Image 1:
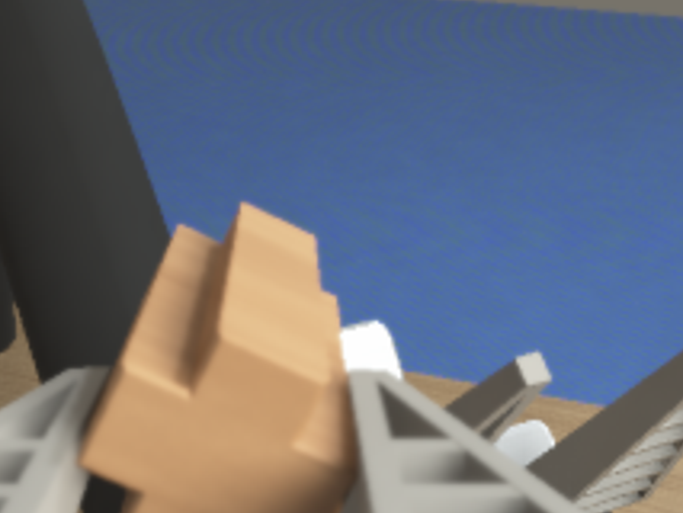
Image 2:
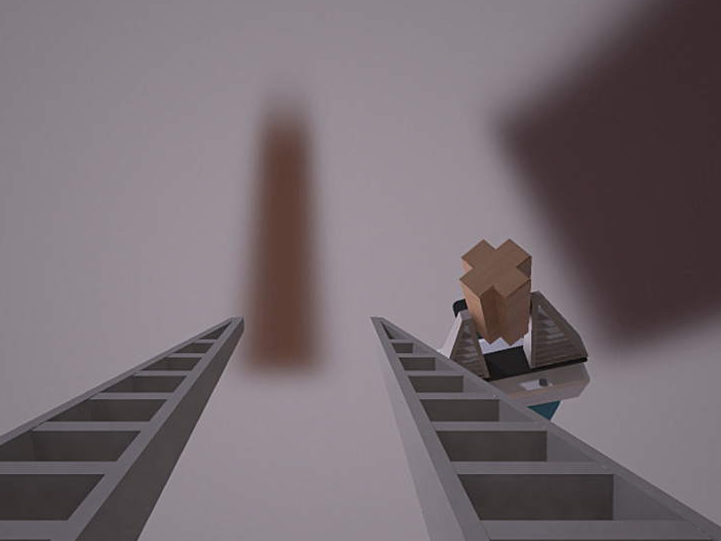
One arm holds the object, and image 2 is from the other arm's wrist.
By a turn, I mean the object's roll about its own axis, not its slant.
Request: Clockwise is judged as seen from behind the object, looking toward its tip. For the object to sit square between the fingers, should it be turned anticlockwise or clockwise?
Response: Anticlockwise
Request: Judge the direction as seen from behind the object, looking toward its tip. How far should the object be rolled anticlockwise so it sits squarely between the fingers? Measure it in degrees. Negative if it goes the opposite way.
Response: 25.8
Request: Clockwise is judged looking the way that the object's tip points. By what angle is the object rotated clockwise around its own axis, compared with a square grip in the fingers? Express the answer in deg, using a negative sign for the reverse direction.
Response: 25.8
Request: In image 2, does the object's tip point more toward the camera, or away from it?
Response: Toward
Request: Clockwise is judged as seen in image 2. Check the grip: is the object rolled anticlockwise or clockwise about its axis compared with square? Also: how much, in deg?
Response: 25.8° anticlockwise
